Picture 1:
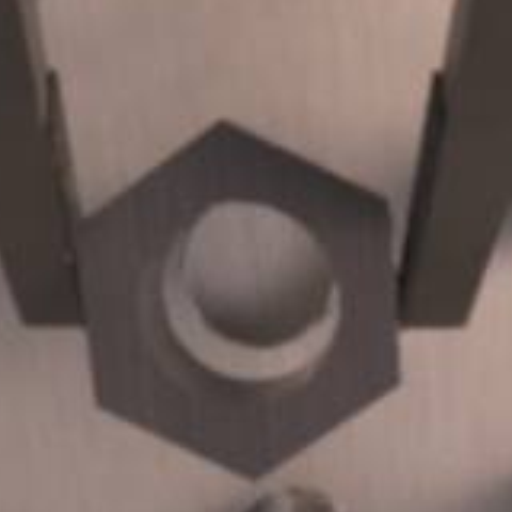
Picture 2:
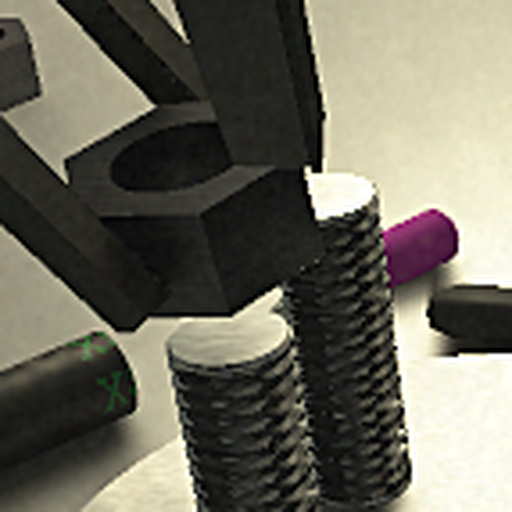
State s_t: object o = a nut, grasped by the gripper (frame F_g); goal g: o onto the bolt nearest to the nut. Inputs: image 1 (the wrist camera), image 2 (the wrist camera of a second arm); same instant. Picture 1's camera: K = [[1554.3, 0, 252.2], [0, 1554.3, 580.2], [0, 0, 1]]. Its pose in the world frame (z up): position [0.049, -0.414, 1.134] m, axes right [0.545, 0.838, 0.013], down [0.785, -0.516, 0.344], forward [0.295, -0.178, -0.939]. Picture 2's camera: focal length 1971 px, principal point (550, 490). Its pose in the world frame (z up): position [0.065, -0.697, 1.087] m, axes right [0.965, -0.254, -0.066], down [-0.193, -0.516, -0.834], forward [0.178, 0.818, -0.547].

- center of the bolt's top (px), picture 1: (261, 271)
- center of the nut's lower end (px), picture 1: (253, 288)
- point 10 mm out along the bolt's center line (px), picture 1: (262, 285)
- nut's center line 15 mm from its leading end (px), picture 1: (240, 304)
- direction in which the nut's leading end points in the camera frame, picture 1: [0.09, -0.29, 0.95]
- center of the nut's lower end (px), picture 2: (210, 258)
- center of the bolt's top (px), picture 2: (228, 335)
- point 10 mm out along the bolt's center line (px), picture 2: (218, 276)
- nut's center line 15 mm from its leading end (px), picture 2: (182, 168)
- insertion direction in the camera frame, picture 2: [0.07, 0.83, 0.55]
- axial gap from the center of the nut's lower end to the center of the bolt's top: 14 mm
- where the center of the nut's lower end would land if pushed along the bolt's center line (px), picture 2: (224, 339)
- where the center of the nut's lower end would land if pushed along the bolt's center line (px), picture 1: (252, 269)
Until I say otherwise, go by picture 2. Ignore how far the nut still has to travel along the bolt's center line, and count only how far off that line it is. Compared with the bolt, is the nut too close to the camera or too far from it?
Too close
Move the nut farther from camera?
Yes
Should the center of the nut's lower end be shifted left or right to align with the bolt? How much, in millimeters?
right, 1 mm
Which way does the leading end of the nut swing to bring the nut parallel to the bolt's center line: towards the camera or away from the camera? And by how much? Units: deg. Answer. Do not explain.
towards, 3°
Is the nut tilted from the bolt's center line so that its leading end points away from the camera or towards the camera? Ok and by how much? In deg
away, 3°
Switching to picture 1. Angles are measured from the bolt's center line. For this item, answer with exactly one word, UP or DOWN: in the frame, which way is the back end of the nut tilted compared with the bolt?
UP
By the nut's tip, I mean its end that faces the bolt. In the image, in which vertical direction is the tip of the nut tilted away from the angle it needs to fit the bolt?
Down
